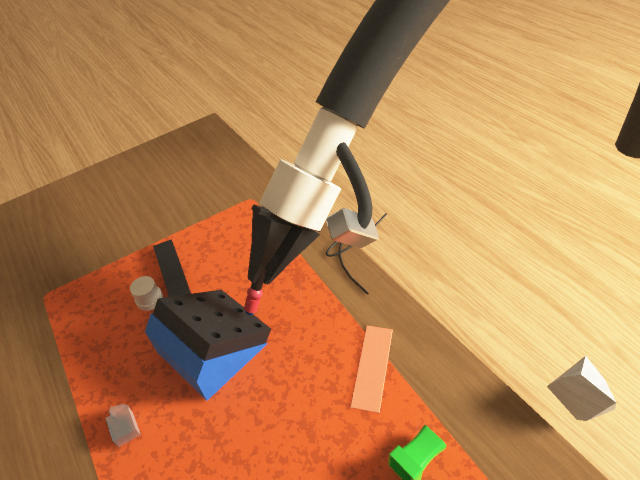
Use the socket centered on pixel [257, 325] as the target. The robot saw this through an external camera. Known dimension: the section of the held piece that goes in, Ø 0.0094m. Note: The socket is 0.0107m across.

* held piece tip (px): x=249, y=313
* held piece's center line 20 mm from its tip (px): x=253, y=298
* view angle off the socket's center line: 63°
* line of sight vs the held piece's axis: 55°
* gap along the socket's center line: 9.8 mm
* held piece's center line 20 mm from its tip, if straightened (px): x=255, y=297
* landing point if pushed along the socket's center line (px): x=246, y=320
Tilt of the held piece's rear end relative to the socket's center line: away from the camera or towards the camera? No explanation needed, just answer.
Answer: towards
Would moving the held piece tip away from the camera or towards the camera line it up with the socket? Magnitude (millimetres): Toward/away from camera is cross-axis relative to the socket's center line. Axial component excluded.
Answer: Unclear from this view: probably between 6.0 mm towards and 5.0 mm away. I'd look again from closer, or from another side.
